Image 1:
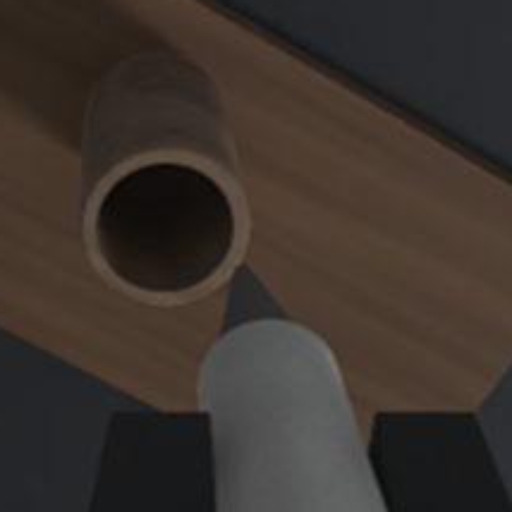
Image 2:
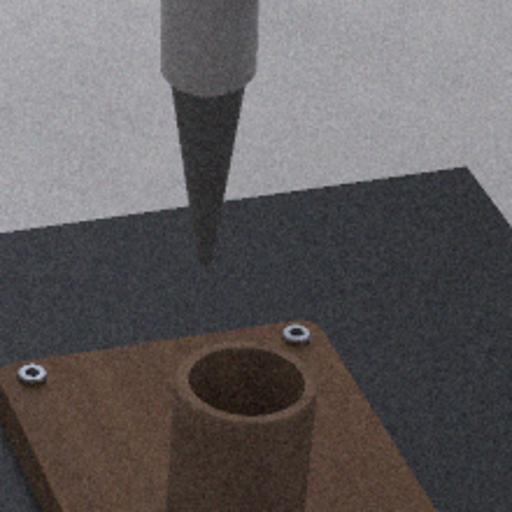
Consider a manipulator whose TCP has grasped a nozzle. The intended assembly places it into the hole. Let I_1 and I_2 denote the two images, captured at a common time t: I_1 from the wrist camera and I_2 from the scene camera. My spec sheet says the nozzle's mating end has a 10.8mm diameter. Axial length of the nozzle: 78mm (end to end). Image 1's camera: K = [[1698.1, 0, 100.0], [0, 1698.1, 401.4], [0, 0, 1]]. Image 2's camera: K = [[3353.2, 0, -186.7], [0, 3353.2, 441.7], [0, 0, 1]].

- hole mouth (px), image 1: (164, 228)
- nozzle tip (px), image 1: (242, 273)
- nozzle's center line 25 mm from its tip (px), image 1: (260, 351)
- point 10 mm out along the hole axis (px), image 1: (167, 259)
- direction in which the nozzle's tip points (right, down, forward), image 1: [0.01, -0.38, 0.92]
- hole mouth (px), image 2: (246, 381)
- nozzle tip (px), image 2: (204, 261)
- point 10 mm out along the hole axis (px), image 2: (251, 325)
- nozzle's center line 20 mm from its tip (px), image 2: (206, 149)
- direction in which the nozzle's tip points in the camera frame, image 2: [0.06, 0.75, 0.65]
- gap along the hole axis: 18 mm
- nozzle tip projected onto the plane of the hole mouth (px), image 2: (196, 363)
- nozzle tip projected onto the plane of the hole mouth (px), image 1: (231, 214)
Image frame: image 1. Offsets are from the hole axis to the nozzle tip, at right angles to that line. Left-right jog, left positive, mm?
8 mm
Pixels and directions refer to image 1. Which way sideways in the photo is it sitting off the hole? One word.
right
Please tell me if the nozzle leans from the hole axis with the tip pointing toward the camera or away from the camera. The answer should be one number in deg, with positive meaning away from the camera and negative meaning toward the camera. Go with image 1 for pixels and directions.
5
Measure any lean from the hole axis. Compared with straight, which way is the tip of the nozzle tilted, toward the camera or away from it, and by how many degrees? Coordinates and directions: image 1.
Away from the camera, 5°
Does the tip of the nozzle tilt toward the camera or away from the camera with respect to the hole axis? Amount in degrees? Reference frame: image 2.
4° away
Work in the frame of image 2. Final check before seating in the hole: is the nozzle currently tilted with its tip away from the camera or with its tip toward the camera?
It is tilted with its tip 4° away from the camera.
